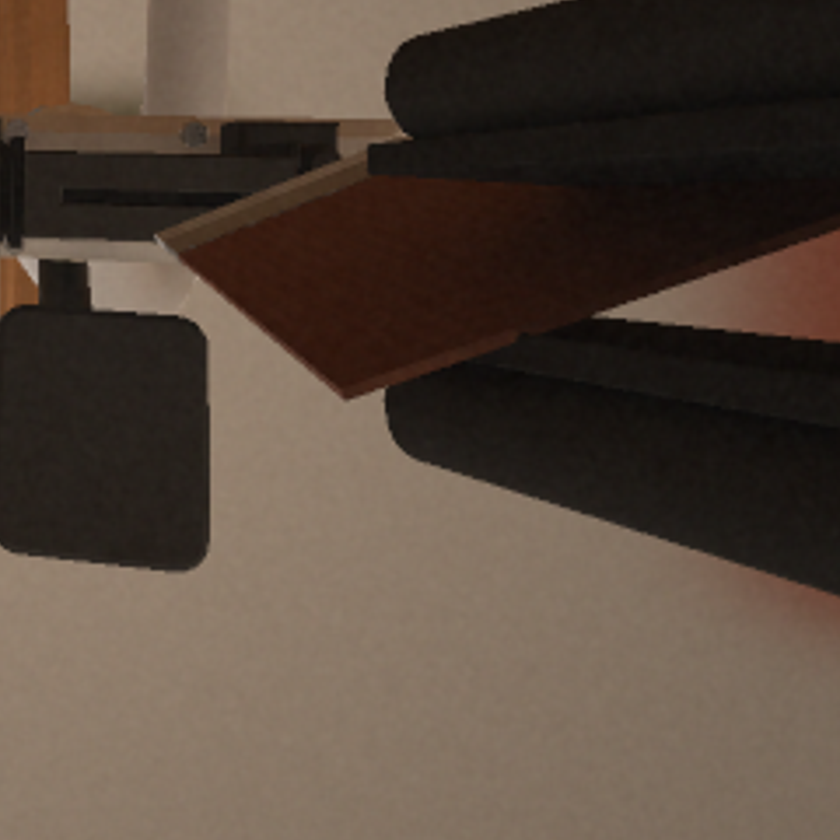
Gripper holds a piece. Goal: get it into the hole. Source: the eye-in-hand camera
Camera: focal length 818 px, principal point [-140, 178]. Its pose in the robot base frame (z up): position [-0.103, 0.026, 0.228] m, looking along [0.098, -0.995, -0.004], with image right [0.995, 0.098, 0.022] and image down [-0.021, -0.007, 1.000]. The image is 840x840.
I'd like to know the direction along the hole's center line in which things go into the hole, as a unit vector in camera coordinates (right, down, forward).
[0.16, -0.01, 0.99]

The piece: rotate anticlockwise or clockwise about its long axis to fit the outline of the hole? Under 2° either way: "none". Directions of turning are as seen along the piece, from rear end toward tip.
Clockwise

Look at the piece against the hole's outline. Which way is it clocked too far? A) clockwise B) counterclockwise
B

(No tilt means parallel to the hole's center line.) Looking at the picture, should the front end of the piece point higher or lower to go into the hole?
lower

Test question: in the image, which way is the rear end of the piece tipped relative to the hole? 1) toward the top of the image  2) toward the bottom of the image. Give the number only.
2

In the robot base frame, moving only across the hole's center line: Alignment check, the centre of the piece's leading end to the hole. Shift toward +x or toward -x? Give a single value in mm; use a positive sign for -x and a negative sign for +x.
5.0

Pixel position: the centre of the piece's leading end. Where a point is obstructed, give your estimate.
[275, 191]

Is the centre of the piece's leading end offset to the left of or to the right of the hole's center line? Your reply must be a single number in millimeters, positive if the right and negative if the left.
5.2

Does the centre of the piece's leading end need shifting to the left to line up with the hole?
Yes

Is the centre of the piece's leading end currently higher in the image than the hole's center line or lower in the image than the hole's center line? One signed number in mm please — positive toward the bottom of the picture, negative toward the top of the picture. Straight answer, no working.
-1.7

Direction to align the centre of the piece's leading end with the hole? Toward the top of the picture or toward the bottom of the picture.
Down

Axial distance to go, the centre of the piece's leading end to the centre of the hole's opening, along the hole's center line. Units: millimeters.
Unclear when looking along the axis: about 28 to 41 mm. A side view would help.

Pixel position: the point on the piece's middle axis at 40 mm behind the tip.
[552, 278]

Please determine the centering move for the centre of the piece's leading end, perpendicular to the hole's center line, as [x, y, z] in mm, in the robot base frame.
[-5.0, -1.3, 1.5]

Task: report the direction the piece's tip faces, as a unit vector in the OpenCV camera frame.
[0.16, -0.09, 0.98]

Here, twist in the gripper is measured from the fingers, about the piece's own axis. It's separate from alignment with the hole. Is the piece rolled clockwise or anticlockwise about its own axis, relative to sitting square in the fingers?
Anticlockwise

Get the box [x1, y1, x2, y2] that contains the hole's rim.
[62, 188, 255, 207]

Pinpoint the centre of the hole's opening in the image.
[157, 197]

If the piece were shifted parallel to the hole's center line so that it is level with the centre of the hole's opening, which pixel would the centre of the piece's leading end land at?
[197, 185]

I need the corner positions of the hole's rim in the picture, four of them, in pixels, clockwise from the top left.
[62, 188], [255, 193], [255, 207], [62, 201]

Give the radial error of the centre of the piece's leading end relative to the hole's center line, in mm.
5.4 mm
